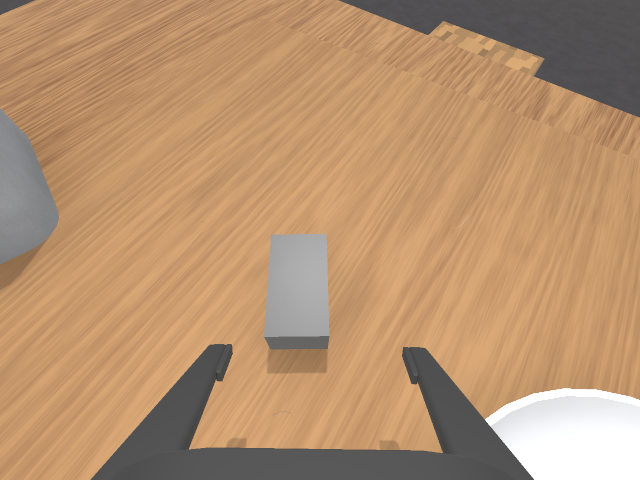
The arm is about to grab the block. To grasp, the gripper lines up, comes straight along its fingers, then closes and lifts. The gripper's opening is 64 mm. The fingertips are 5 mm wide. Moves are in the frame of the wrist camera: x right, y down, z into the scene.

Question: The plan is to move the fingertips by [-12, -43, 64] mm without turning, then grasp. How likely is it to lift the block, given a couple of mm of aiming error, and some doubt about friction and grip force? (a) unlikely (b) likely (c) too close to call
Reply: c

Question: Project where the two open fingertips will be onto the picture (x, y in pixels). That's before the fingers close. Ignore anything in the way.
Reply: [240, 235] and [353, 237]

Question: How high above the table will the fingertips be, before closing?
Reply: 30 mm

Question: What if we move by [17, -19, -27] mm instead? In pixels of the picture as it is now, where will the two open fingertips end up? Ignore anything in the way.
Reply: [265, 312] and [479, 315]

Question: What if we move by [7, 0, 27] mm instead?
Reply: [264, 329] and [404, 331]
